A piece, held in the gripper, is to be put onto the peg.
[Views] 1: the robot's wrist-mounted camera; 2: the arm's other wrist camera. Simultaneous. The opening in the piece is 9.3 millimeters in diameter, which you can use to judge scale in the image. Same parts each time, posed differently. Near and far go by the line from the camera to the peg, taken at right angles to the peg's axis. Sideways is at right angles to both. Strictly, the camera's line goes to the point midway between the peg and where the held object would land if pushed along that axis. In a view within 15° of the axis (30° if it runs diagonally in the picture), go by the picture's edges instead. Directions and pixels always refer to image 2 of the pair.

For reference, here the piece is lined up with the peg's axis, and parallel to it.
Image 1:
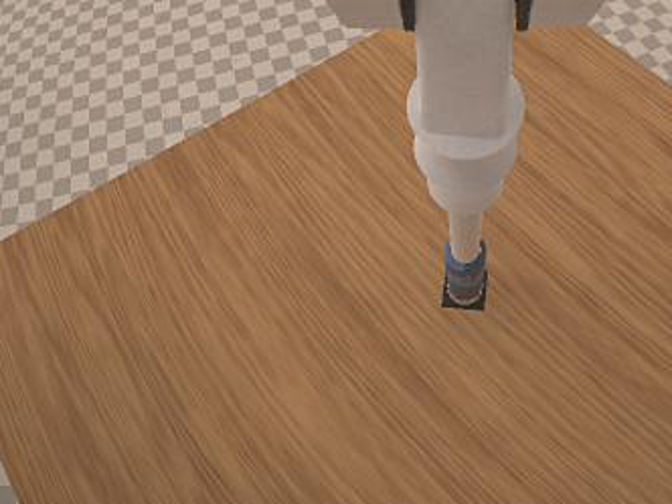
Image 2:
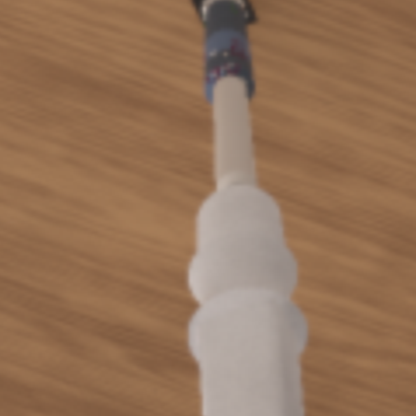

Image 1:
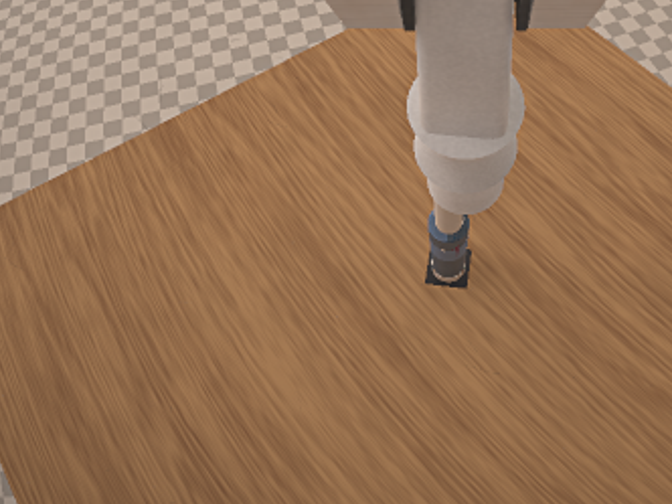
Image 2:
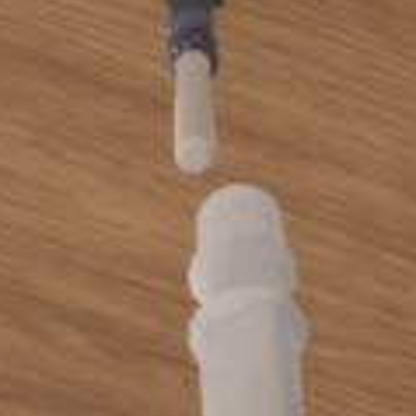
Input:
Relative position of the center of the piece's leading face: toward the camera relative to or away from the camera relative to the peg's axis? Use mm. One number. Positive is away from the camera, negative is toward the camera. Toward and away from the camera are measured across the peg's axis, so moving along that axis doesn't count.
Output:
7.6

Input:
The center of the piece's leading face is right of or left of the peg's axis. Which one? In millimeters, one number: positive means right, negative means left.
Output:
7.8
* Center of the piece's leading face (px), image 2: [239, 220]
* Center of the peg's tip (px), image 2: [195, 159]
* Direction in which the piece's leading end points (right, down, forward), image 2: [-0.06, -0.47, 0.88]
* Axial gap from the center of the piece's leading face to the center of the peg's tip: 13.5 mm

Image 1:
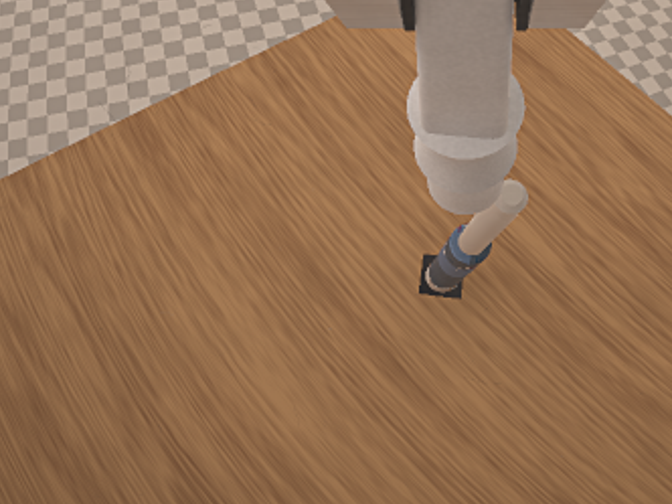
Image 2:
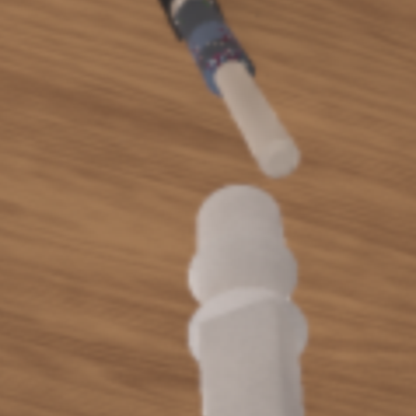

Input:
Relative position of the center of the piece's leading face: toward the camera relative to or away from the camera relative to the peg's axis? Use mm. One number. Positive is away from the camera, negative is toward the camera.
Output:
1.6

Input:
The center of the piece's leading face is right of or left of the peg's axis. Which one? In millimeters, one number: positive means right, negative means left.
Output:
-12.9
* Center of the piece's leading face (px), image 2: [239, 220]
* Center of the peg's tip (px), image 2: [280, 162]
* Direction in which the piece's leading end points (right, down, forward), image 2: [-0.06, -0.47, 0.88]
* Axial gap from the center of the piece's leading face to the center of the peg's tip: 11.2 mm
